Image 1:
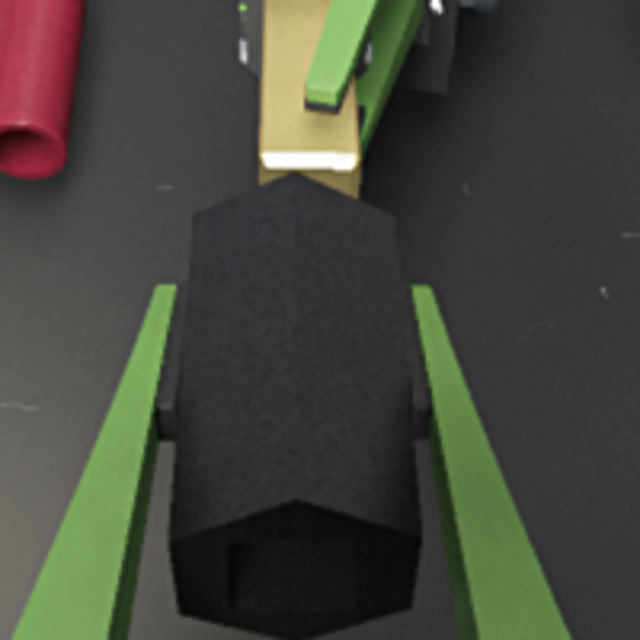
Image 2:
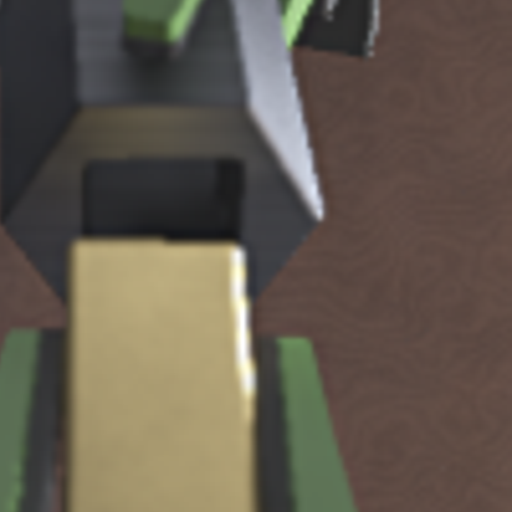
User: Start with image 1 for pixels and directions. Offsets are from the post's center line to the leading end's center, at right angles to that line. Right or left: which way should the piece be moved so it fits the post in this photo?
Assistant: right
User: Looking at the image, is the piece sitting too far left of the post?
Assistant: Yes
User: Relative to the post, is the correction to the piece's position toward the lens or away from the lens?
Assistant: Away from the lens
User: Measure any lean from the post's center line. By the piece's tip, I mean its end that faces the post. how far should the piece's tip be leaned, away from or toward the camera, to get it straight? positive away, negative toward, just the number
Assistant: +2.5°
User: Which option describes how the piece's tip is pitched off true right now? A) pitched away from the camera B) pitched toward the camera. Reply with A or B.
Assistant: B
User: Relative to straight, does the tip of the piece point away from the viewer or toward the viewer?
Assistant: toward
